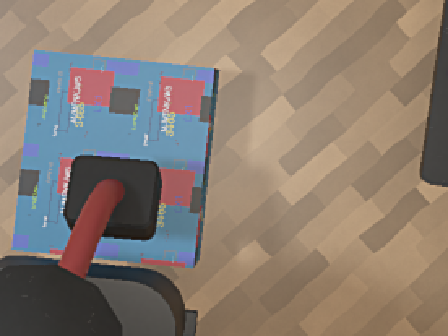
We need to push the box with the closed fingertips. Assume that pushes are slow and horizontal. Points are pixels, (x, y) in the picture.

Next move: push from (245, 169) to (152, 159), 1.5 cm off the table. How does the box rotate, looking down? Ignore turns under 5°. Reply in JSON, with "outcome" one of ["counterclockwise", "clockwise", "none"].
{"outcome": "none"}
